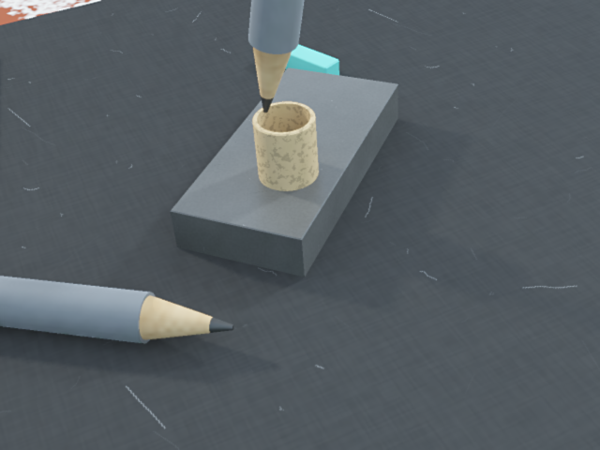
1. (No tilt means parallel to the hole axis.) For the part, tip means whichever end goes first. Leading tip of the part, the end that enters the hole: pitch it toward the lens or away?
Toward the lens

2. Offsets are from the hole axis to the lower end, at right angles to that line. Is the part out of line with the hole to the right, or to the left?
left

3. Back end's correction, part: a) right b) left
b

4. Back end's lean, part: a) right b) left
a
